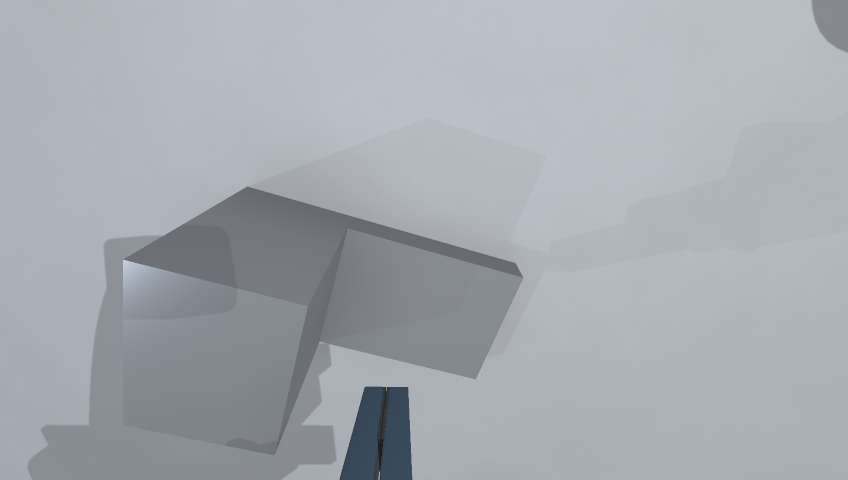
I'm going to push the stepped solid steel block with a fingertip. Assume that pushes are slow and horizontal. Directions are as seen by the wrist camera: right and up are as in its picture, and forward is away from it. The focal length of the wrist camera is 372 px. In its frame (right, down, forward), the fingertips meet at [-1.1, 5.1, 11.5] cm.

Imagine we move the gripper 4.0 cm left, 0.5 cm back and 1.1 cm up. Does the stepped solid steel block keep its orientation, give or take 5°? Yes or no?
Yes
